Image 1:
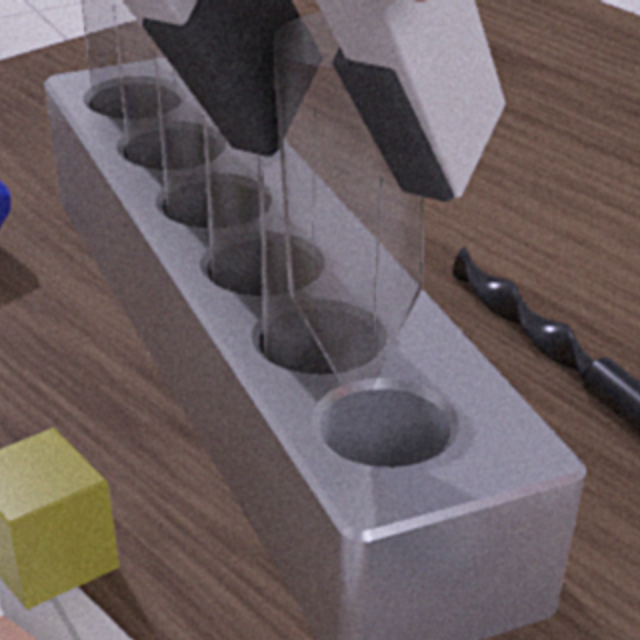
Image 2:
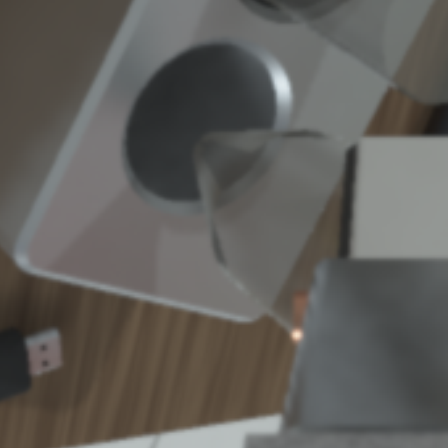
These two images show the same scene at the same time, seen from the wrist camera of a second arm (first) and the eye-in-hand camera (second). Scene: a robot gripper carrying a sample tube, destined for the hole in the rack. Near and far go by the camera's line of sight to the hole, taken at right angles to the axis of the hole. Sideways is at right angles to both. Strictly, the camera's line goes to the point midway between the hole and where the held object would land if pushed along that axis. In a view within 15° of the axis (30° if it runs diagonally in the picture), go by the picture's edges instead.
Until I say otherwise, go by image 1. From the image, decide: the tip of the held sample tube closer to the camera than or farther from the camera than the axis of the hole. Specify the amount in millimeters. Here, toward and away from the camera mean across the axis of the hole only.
closer, 3 mm
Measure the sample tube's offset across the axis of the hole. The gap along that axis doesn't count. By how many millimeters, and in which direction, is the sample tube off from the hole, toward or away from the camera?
3 mm toward the camera
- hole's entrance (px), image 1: [385, 421]
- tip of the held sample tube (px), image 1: [358, 384]
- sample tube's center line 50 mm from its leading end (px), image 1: [352, 129]
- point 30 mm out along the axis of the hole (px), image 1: [393, 288]
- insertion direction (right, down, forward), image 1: [0.00, 0.71, 0.71]
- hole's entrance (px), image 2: [208, 128]
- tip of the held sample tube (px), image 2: [211, 151]
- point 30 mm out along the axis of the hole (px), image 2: [318, 218]
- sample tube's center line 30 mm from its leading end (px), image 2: [323, 238]
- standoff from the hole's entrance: 11 mm
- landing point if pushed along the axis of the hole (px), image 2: [173, 120]
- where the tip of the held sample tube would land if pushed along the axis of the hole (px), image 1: [356, 430]
